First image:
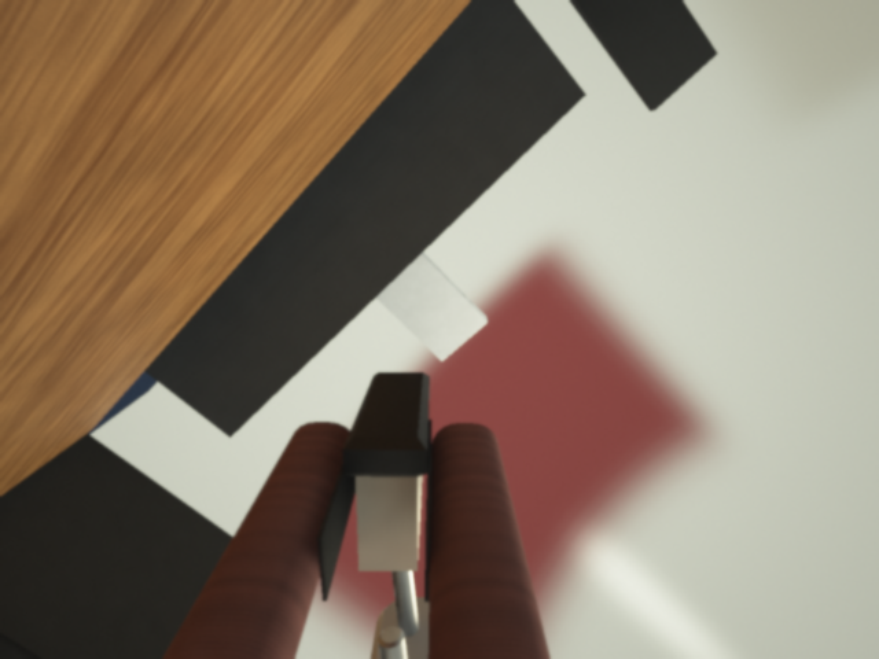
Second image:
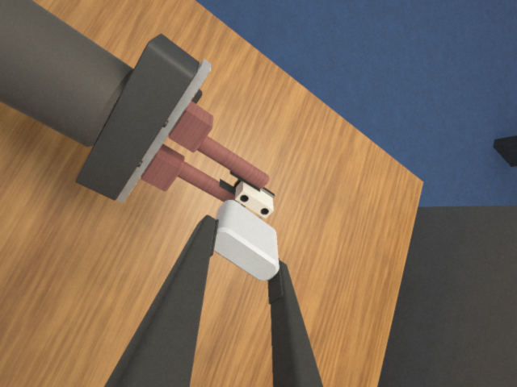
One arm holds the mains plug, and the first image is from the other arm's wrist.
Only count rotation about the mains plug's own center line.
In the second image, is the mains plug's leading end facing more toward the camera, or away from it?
away
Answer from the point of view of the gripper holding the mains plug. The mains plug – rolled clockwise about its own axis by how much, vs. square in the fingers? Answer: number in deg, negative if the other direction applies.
-2
